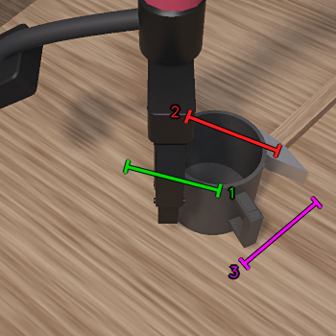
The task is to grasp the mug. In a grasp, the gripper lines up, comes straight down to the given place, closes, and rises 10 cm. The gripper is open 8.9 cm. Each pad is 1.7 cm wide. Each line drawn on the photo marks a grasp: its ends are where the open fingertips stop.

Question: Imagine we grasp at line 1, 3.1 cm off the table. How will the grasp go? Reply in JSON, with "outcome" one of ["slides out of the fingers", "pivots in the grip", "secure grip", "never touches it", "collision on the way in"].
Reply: {"outcome": "secure grip"}
